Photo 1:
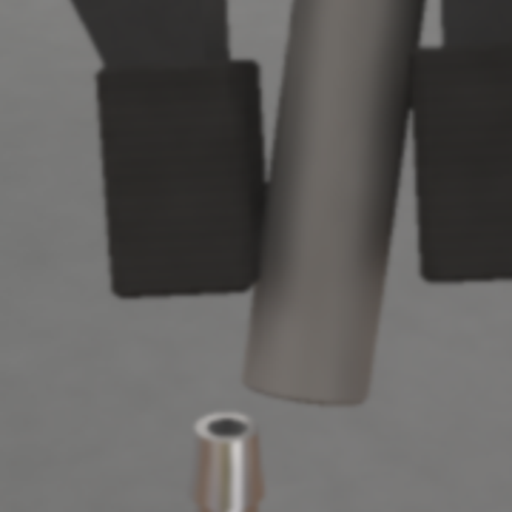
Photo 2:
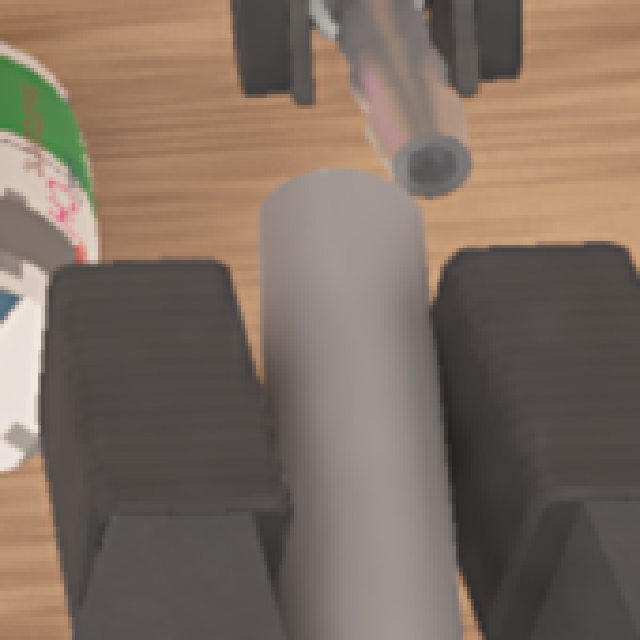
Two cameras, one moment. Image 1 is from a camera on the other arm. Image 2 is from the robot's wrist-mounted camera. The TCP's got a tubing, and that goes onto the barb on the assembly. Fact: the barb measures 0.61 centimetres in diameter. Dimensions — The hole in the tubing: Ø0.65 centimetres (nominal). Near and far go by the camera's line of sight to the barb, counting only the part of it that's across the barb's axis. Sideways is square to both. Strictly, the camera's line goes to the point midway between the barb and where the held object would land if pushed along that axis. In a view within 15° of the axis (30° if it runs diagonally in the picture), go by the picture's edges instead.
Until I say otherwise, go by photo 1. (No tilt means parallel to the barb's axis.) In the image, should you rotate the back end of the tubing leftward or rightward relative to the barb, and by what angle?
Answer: Leftward, 6°
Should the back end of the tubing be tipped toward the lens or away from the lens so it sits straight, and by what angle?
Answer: Toward the lens, 16°
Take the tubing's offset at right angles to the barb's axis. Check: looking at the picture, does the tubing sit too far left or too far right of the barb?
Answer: Too far right
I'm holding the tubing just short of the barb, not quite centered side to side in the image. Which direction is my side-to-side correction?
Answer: Leftward.
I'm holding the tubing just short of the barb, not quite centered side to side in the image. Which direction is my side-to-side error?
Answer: Rightward.
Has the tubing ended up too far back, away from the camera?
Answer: Yes
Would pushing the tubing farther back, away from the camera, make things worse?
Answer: Yes
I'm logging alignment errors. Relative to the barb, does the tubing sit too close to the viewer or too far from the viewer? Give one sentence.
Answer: It sits too far from the viewer.
